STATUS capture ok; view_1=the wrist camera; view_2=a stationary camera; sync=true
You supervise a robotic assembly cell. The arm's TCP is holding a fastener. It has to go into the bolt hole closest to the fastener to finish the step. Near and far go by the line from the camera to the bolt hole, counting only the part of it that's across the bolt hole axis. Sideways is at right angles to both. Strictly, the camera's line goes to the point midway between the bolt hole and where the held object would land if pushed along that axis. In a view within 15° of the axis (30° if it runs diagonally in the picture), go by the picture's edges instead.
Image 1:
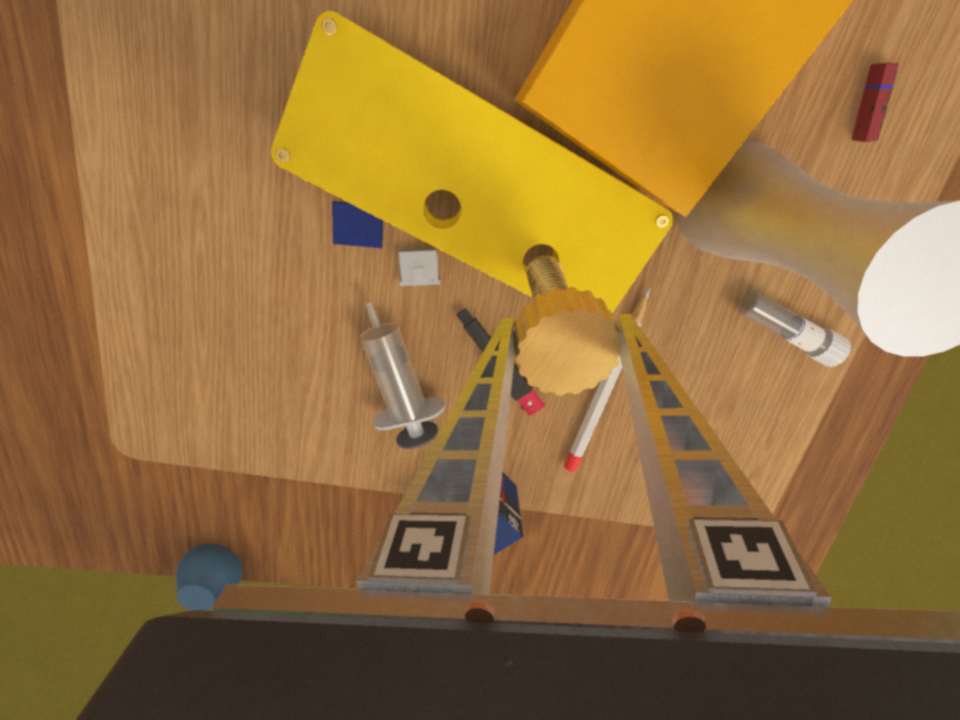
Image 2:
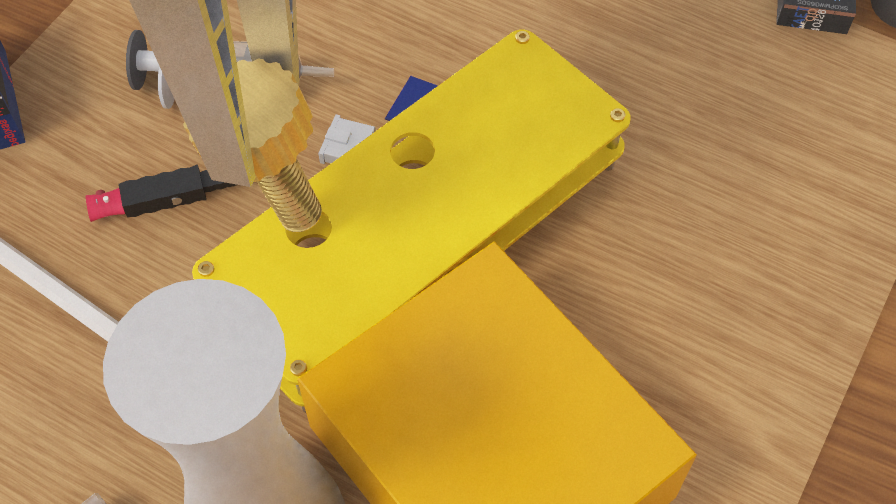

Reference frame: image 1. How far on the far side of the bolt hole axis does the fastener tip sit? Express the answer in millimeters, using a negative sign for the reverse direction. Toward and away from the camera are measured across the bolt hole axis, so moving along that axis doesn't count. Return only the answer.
1.6
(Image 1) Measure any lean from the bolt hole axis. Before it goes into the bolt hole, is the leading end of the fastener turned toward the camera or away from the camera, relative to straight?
toward
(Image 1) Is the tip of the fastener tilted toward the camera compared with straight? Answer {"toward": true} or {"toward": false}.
{"toward": true}
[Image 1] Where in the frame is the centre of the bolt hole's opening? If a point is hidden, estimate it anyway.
(541, 262)
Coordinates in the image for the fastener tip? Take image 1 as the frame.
(543, 270)
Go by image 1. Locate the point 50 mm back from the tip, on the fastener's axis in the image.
(563, 334)
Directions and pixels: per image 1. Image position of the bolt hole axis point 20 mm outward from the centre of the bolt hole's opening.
(546, 274)
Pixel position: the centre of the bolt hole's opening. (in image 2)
(308, 227)
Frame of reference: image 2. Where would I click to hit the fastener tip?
(301, 214)
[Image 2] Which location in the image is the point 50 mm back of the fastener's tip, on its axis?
(254, 130)
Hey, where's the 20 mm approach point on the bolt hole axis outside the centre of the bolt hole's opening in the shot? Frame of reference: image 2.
(302, 198)
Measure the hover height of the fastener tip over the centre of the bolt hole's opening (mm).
8.4 mm
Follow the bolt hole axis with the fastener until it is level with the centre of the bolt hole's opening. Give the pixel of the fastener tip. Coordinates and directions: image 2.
(304, 227)
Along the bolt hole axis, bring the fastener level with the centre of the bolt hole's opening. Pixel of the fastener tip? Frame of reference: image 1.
(541, 265)
